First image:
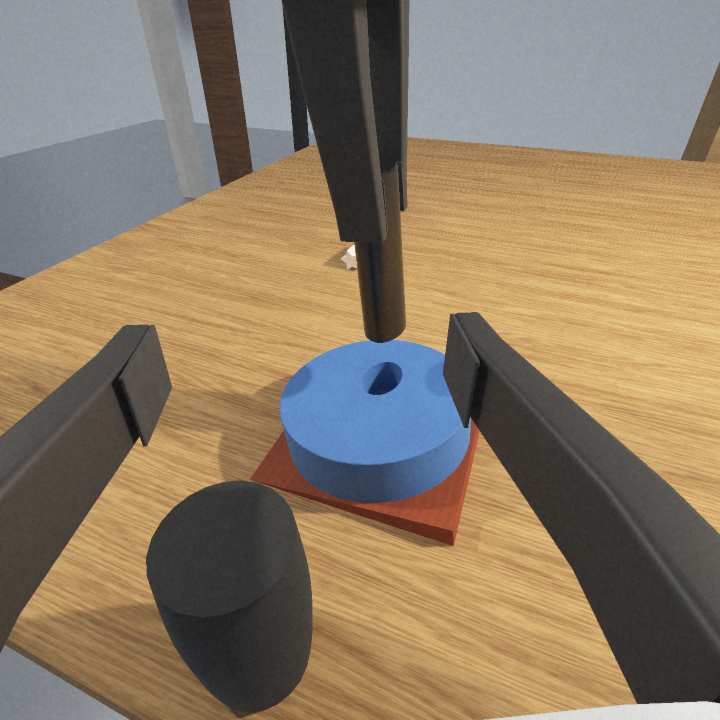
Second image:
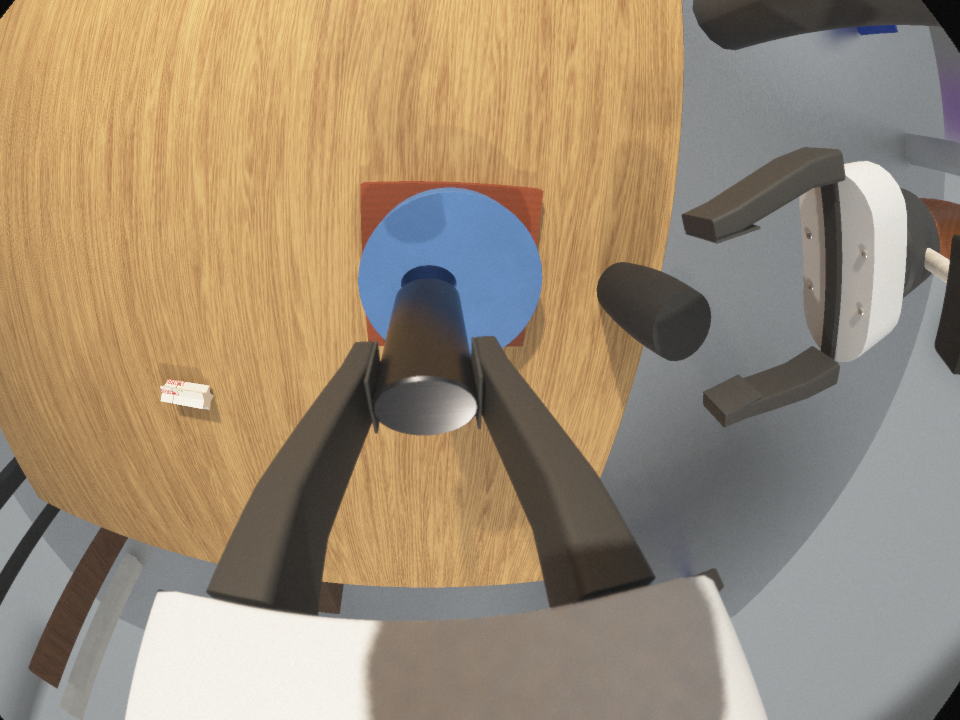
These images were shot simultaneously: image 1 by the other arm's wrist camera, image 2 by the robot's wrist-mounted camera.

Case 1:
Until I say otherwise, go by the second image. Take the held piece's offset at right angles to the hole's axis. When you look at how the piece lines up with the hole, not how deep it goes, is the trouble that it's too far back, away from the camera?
No
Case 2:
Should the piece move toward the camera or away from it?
away
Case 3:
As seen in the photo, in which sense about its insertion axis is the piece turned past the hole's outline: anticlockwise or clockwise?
anticlockwise
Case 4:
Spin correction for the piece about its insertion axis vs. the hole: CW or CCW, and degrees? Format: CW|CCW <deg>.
CW 3
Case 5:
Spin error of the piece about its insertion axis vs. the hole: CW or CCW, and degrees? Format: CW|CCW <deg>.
CCW 3
